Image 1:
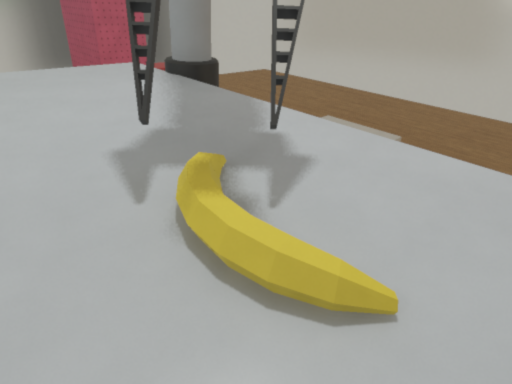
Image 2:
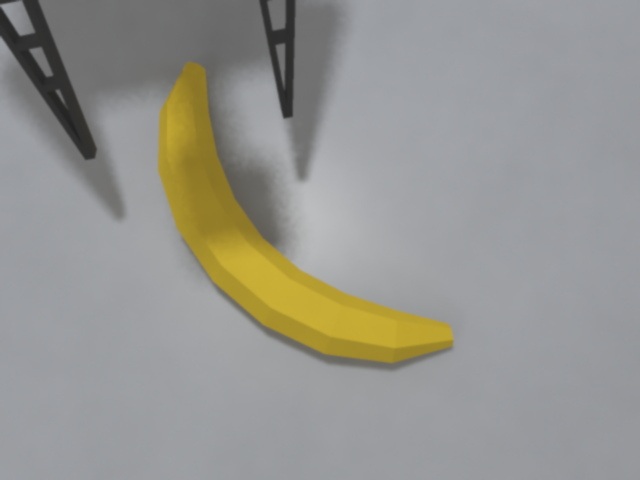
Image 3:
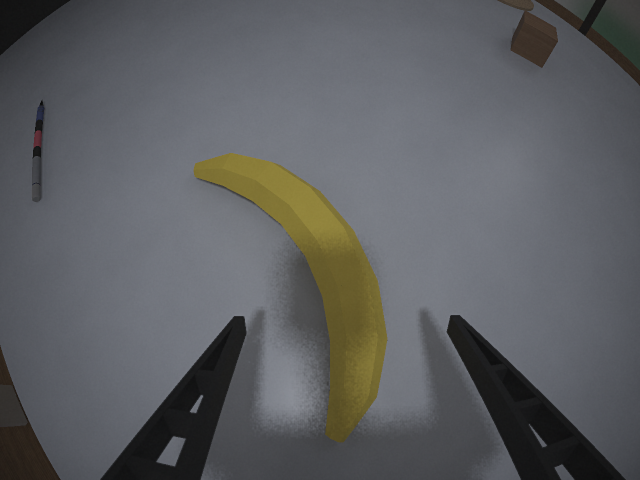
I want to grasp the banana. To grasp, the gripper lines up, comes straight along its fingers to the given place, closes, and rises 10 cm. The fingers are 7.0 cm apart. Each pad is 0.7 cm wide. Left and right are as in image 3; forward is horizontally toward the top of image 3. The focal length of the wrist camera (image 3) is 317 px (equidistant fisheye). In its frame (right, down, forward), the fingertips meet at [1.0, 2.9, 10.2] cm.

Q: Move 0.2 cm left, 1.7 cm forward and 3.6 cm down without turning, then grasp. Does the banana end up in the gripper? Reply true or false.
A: true
